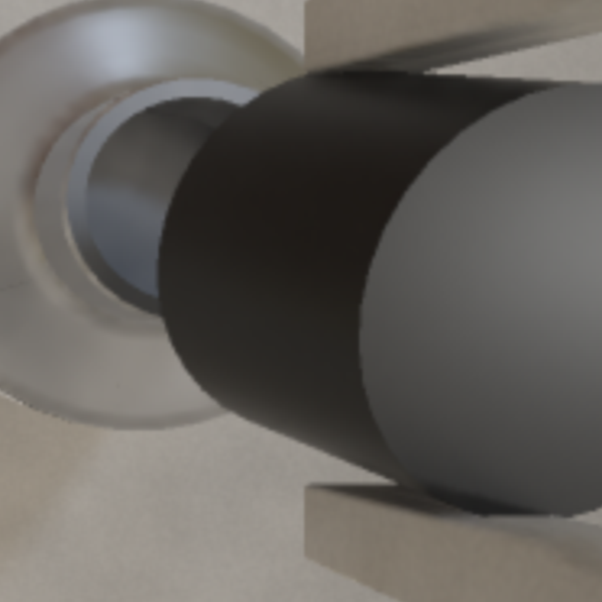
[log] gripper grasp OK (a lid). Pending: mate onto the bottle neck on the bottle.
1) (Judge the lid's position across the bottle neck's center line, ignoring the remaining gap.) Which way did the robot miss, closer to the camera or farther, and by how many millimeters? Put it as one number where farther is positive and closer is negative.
+2.3 mm
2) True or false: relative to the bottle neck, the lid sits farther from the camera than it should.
True
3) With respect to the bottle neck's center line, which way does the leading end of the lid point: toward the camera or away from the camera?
Toward
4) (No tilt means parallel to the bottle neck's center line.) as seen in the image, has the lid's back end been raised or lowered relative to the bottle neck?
it's been lowered.
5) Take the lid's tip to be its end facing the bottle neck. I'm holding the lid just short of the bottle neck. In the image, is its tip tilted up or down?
Up
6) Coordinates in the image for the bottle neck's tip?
[194, 200]
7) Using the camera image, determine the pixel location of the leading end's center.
[325, 253]
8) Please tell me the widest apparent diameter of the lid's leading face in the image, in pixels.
373 px
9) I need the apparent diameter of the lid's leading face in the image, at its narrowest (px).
319 px
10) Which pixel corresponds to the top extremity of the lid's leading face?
[327, 70]
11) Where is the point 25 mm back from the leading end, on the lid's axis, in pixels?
[551, 305]
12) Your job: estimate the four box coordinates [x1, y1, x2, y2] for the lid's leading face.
[156, 69, 490, 430]
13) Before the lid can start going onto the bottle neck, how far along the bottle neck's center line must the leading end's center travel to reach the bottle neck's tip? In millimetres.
29.6 mm
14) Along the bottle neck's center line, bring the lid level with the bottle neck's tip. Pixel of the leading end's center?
[224, 259]
